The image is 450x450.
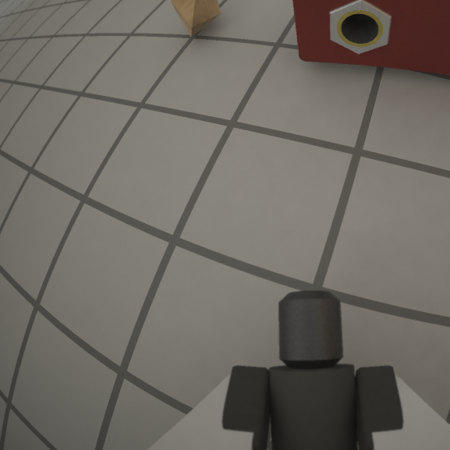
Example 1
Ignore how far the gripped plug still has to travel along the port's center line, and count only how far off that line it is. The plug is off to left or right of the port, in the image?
Left

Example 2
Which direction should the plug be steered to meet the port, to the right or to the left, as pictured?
It should be steered to the right.

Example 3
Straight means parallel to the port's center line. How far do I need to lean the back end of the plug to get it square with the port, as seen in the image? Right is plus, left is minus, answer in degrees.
-10°

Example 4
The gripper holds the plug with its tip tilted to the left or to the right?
The tip is tilted to the left.

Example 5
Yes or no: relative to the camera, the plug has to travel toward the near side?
Yes

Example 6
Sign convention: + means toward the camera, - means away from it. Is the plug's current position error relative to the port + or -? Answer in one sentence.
The error is -.

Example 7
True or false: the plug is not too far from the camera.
False
